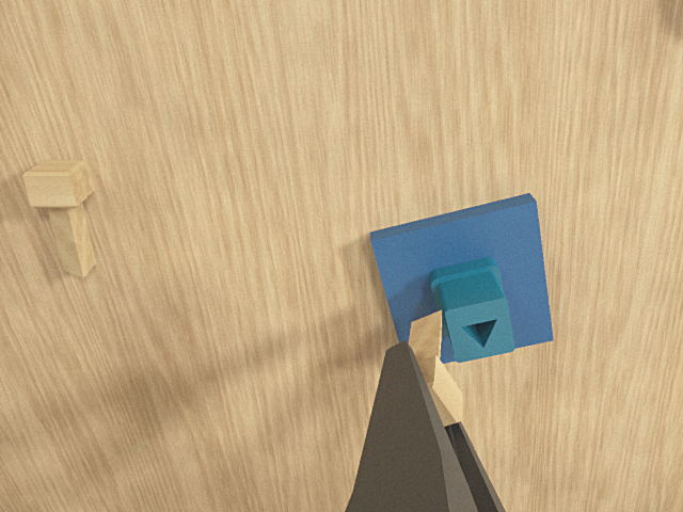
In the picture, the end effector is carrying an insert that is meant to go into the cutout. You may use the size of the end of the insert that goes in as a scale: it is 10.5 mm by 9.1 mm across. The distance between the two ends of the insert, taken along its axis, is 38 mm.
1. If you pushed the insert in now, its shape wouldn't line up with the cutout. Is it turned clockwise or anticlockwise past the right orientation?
It's turned anticlockwise past it.

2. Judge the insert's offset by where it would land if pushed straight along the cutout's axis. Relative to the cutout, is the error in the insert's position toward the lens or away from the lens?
Toward the lens

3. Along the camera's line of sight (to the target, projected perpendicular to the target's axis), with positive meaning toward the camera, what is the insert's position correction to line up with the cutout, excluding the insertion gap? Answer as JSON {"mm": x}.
{"mm": -9.6}

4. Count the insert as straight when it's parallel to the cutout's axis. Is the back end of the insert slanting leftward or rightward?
It slants leftward.

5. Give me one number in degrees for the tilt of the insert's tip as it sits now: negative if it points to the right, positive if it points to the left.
-11°

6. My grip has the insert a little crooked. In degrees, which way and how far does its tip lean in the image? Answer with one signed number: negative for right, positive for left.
-11°

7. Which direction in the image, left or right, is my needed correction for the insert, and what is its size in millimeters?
Right, 13.6 mm

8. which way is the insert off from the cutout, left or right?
left

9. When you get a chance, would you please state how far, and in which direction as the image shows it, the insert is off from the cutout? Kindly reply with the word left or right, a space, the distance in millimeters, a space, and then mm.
left 13.6 mm
